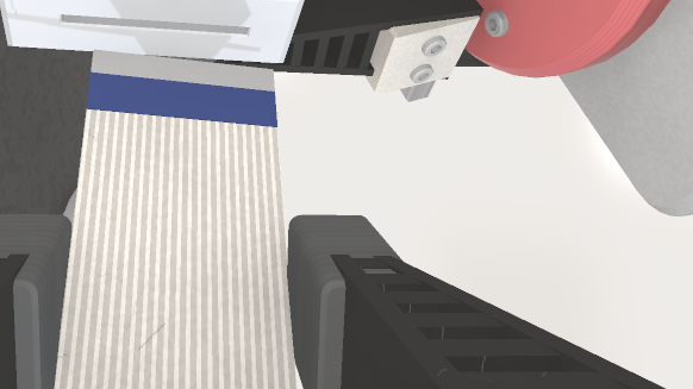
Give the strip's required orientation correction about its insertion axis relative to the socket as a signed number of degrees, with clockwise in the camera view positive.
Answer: -5°
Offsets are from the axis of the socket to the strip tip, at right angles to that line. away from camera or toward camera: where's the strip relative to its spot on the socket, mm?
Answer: away from camera, 3.6 mm
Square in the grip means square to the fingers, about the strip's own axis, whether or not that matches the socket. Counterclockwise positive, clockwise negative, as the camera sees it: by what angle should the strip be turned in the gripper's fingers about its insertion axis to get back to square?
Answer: 9°
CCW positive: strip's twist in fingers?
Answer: -9°
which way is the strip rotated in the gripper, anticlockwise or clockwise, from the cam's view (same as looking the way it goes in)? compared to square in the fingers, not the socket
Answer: clockwise
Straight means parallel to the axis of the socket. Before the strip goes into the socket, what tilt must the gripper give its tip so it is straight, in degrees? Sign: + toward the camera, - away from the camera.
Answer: -8°
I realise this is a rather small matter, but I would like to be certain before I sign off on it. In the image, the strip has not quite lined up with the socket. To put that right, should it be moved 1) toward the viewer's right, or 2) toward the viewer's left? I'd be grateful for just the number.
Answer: 2
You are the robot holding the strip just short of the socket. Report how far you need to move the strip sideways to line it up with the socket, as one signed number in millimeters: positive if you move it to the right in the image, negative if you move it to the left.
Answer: -4.5 mm
